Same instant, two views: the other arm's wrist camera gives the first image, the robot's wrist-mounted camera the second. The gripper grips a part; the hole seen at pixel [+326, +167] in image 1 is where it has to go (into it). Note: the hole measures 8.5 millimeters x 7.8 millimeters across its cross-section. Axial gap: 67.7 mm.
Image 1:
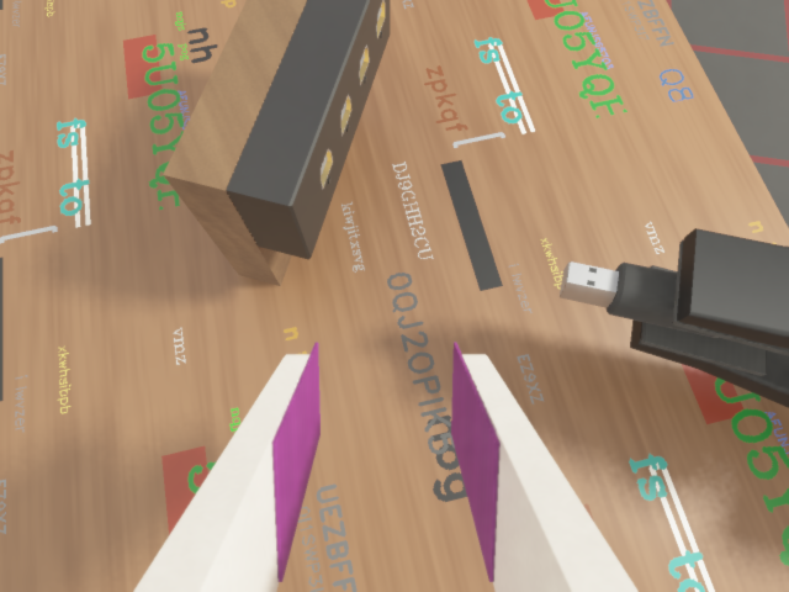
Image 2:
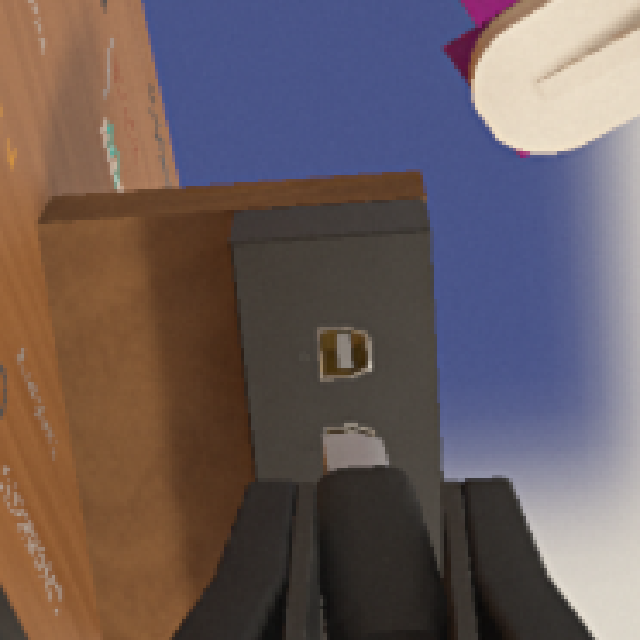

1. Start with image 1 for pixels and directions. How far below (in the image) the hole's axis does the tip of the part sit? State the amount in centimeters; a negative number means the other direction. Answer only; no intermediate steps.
+1.28

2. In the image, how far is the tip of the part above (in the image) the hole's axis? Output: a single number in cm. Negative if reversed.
-1.28

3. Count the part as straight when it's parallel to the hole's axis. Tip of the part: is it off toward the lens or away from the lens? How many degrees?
Away from the lens, 4°

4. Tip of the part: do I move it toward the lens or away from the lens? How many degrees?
Toward the lens, 4°

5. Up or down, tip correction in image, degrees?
Up 3°

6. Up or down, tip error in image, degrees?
Down 3°

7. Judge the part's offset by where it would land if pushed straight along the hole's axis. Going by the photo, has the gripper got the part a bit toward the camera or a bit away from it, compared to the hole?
A bit toward the camera, 8.2 mm.
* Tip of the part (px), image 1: [564, 277]
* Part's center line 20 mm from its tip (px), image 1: [648, 295]
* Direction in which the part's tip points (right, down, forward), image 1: [-0.96, -0.22, 0.17]
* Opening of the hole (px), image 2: [344, 353]
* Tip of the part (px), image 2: [352, 461]
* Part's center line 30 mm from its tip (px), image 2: [381, 595]
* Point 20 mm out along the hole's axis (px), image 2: [345, 404]
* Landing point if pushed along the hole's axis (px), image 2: [346, 268]
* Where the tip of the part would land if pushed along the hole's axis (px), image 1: [307, 212]
